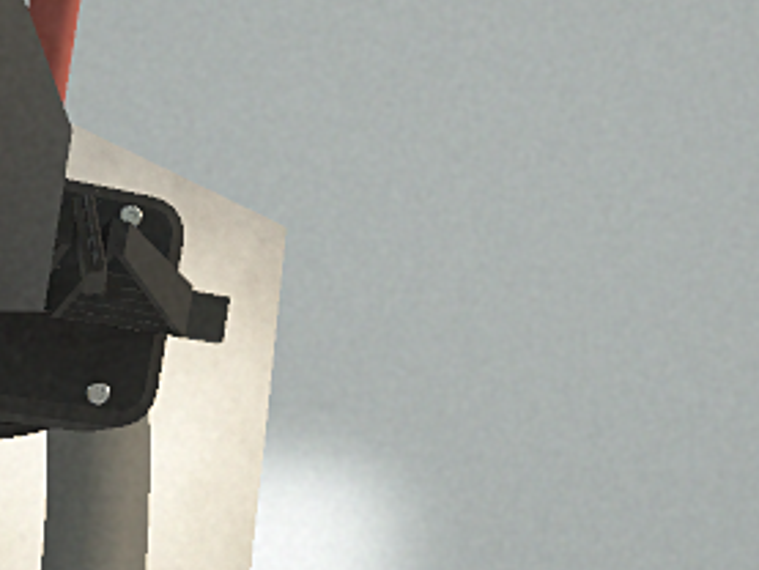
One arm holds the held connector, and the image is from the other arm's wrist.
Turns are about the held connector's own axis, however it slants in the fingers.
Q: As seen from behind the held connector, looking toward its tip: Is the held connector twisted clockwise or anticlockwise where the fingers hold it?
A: clockwise
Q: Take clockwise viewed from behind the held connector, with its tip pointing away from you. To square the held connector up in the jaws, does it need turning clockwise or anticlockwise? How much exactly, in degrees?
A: 19° anticlockwise
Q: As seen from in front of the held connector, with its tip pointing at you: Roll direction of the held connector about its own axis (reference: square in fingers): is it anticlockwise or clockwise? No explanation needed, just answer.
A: anticlockwise
